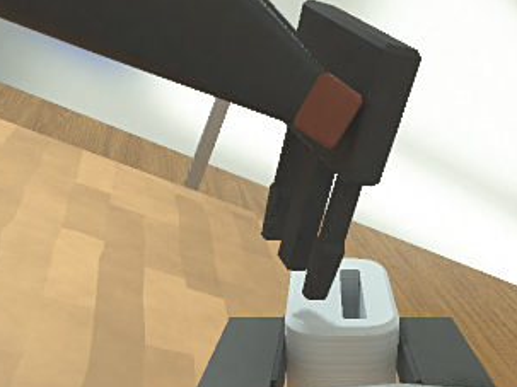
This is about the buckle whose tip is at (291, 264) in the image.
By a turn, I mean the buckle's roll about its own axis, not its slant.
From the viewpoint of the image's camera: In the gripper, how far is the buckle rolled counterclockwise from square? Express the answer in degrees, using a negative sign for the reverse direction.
27.2
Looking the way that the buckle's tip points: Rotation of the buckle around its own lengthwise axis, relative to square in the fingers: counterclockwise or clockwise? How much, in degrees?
Counterclockwise, 27.2°
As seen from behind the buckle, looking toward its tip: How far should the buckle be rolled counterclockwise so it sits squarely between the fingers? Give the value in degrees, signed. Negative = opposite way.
-27.2
